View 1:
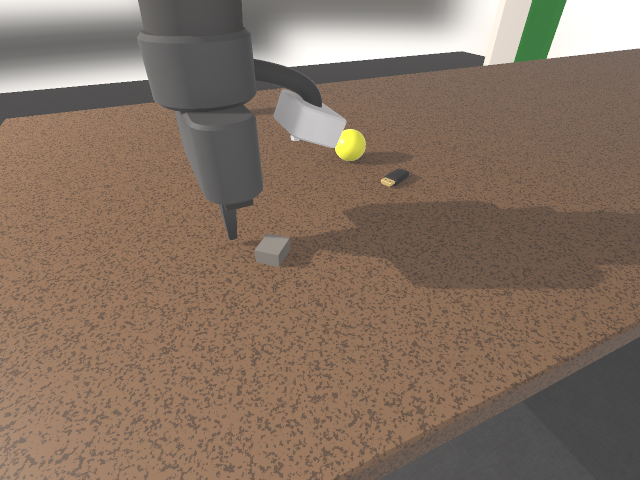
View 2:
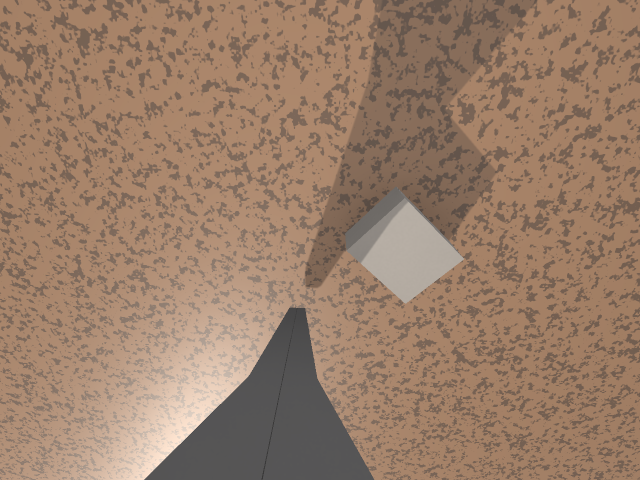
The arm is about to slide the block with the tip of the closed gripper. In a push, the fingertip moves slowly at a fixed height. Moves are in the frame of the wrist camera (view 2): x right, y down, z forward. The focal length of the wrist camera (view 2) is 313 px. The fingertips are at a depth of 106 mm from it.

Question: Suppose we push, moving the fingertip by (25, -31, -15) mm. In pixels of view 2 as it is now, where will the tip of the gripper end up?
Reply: (379, 220)

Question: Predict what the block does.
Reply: It slides, and turns clockwise by about 45° (seen from above).

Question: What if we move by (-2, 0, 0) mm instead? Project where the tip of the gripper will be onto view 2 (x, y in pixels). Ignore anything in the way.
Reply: (292, 314)

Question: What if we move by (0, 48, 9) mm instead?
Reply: (299, 440)

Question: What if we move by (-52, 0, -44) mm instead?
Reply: (22, 365)
